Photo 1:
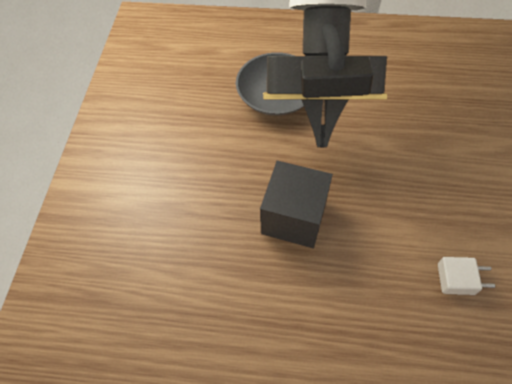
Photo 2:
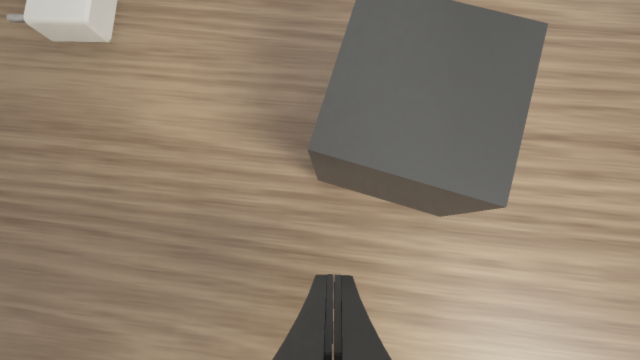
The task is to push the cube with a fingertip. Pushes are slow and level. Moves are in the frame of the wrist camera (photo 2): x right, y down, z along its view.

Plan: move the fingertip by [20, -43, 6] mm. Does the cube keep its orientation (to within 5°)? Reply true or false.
true
